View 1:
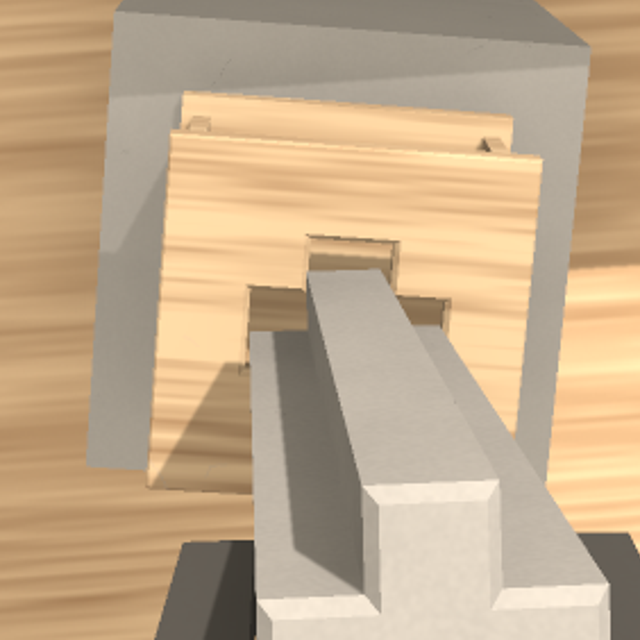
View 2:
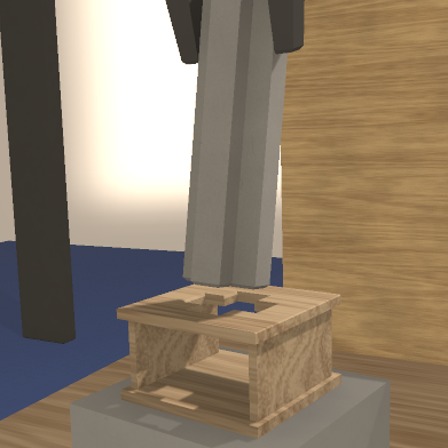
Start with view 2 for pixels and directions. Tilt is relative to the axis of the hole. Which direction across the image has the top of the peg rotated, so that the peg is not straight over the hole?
Right
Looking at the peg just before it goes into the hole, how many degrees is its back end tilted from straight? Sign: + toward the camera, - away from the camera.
-7°
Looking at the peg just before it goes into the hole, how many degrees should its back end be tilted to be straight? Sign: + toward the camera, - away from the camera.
+7°
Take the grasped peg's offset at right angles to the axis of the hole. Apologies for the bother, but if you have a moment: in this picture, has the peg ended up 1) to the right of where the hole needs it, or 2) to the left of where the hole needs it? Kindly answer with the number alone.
2
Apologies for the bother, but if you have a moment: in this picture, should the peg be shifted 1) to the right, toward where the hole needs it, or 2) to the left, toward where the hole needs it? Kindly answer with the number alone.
1
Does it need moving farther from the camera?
Yes.
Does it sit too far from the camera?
No.
